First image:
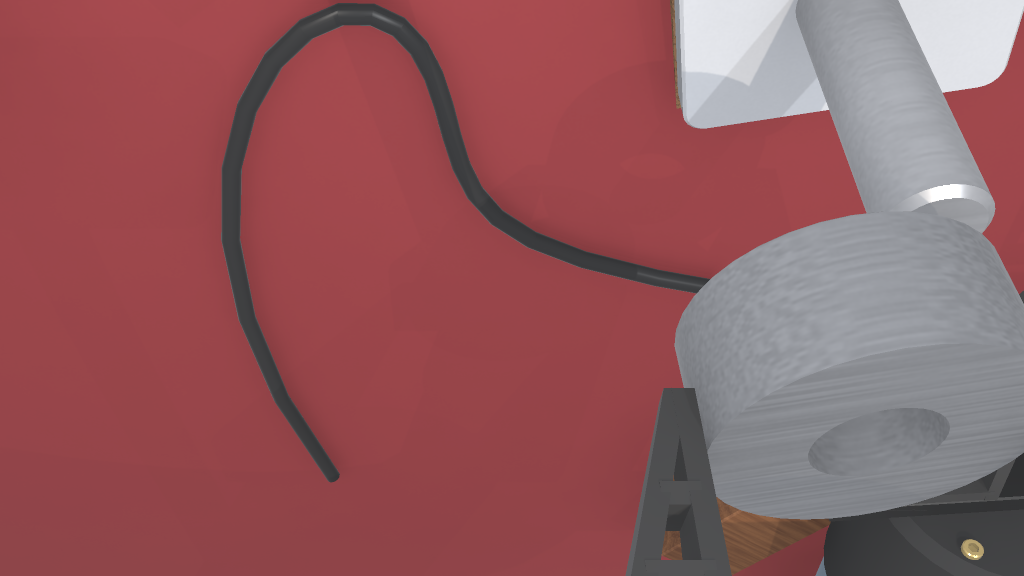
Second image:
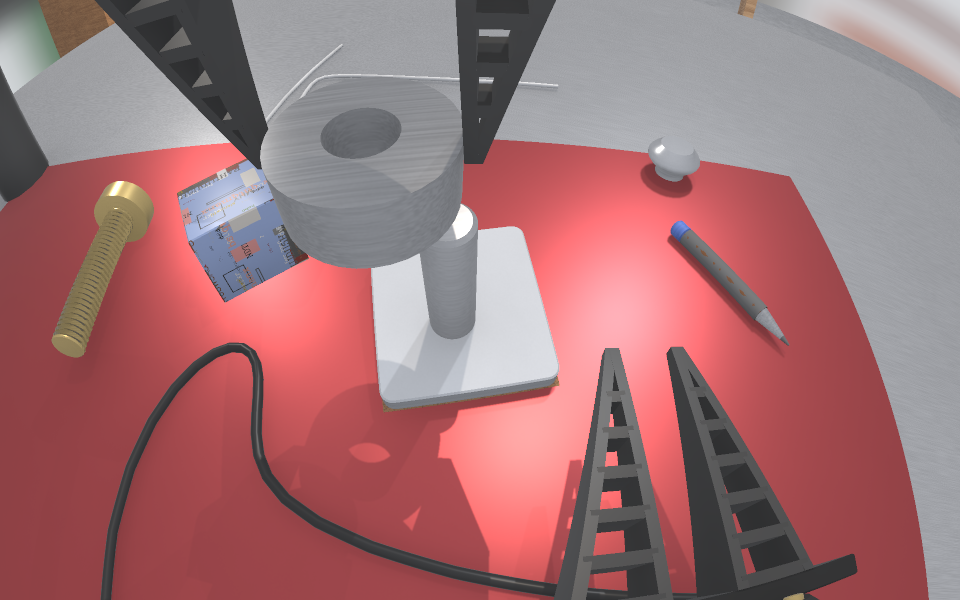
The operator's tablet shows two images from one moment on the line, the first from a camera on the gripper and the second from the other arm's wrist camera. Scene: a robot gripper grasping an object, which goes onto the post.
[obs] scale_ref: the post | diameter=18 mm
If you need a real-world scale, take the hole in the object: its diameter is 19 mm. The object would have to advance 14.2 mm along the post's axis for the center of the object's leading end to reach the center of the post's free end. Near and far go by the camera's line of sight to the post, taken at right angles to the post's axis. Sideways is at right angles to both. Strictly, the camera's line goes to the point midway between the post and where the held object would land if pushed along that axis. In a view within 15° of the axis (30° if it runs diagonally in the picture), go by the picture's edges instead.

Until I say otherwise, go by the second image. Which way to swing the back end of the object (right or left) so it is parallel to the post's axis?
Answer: Left
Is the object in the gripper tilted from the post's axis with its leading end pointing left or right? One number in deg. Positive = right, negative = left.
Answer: -2
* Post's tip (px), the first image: (937, 230)
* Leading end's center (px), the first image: (833, 318)
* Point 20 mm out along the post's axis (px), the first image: (981, 334)
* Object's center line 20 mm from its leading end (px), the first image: (875, 435)
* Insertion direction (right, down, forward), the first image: [-0.04, -0.79, 0.61]
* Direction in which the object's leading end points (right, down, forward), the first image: [-0.08, -0.79, 0.61]
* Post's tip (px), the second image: (446, 220)
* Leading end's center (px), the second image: (370, 194)
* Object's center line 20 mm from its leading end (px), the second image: (361, 135)
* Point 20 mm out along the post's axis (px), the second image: (444, 170)
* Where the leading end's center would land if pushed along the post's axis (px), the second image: (378, 228)
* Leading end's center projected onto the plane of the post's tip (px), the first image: (811, 246)
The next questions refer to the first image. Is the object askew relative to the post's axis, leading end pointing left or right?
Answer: Left
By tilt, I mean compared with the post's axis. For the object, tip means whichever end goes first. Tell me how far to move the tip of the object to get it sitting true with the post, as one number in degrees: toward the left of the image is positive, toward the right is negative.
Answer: -2°
